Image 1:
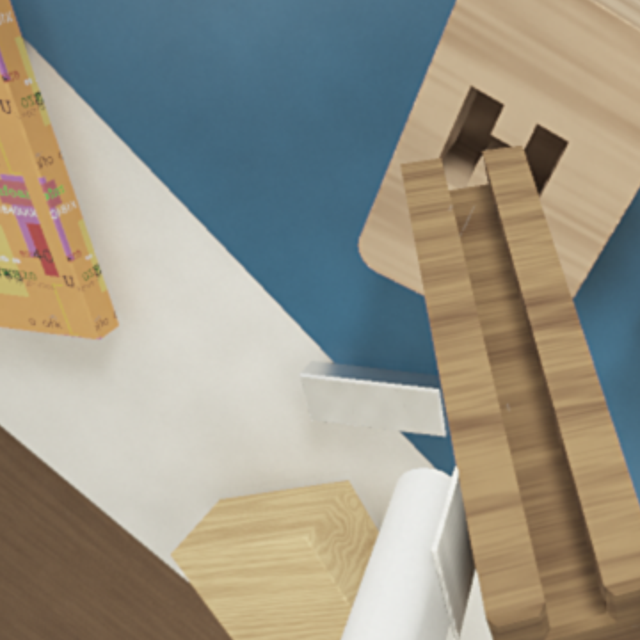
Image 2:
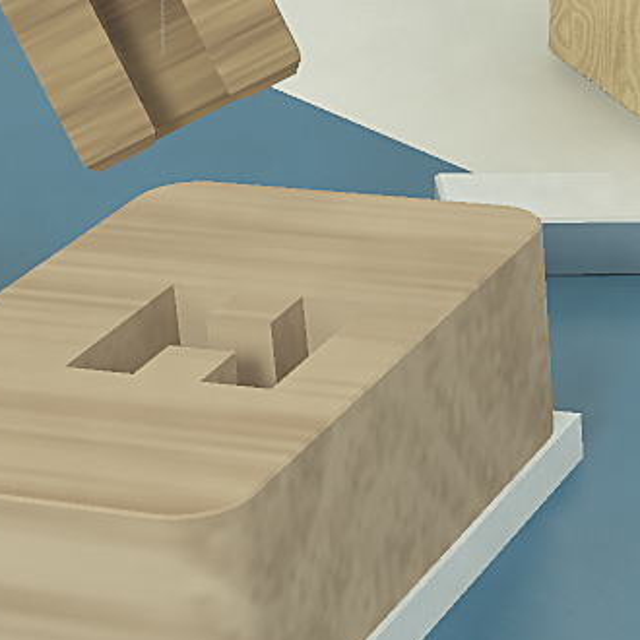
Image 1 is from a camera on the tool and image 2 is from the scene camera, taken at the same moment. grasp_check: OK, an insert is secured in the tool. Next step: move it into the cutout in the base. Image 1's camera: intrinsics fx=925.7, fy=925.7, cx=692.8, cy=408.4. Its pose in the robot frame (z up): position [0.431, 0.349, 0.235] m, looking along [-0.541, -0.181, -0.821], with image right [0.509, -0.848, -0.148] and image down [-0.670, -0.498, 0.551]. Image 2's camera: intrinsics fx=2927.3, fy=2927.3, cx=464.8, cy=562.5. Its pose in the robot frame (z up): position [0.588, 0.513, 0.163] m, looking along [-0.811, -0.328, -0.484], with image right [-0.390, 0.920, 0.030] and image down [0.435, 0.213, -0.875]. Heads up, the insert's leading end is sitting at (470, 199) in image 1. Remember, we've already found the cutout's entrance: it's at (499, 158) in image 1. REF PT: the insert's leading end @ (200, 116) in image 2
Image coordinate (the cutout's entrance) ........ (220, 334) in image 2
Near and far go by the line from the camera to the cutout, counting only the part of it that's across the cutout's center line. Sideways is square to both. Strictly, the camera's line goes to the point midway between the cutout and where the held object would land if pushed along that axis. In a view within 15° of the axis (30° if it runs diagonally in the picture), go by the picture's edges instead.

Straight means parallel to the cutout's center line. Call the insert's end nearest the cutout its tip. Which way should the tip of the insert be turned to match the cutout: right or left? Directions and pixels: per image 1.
Right

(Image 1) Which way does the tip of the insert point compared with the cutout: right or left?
Left

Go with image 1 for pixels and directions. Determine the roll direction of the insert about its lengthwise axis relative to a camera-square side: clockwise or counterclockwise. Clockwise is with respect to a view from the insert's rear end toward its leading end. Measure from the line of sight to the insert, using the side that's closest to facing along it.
Clockwise

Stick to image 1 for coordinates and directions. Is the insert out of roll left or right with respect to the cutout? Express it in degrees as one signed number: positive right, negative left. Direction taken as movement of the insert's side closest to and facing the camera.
-31

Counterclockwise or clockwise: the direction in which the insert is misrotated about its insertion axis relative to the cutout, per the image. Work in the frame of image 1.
counterclockwise

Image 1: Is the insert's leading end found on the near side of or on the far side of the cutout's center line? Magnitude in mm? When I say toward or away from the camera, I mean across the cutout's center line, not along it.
Near side, 0.3 mm

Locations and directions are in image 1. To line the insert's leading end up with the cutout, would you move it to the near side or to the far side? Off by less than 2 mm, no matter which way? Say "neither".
neither
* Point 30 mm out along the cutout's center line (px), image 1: (467, 213)
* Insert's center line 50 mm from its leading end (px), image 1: (513, 369)
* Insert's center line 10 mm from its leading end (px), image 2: (156, 29)
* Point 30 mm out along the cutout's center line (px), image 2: (190, 67)
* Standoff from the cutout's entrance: 24.9 mm
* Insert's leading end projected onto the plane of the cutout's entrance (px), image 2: (225, 336)
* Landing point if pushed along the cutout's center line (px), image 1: (496, 155)

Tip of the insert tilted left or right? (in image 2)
Right

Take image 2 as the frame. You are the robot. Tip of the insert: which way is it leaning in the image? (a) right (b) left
a
